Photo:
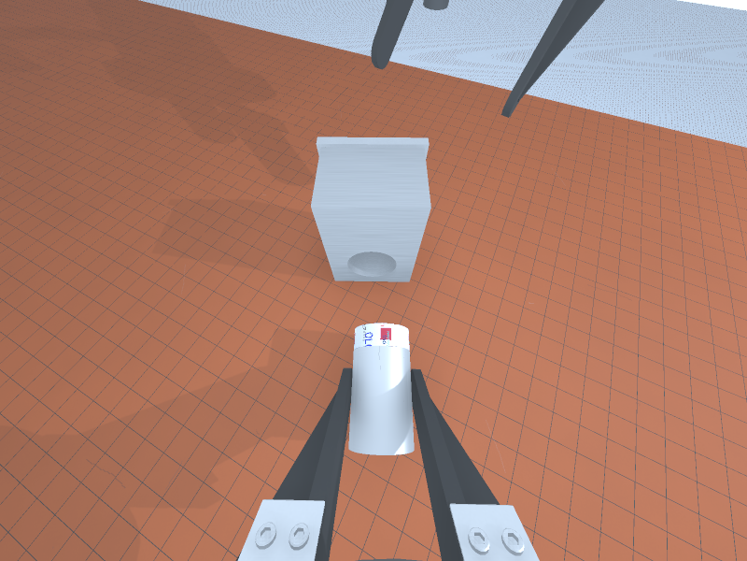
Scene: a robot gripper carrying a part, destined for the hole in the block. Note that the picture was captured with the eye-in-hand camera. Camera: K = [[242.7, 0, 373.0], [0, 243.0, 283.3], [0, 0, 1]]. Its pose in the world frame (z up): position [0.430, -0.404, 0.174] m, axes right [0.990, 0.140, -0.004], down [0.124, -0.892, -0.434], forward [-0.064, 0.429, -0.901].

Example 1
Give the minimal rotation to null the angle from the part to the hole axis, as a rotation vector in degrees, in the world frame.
[0, 0, 0]

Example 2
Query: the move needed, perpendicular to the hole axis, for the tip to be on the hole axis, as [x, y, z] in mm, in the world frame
[-6.8, -0.8, -0.1]

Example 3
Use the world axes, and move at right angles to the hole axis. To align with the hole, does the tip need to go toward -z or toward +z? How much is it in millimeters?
-z, 0.1 mm

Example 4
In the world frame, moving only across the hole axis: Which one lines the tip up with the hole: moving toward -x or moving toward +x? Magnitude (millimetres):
-x, 6.8 mm

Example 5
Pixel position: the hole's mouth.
(371, 265)

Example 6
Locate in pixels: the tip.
(381, 330)

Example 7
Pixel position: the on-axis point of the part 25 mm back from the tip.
(381, 373)

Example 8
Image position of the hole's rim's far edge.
(372, 276)

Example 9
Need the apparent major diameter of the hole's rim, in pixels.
49 px

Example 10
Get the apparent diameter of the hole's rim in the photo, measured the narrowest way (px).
25 px

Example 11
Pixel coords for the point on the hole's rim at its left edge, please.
(347, 264)

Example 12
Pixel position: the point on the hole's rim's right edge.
(396, 265)

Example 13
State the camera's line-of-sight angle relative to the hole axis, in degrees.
60 degrees

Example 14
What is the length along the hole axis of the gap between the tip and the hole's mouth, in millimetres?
46.0 mm

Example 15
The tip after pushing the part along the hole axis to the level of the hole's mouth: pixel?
(381, 265)
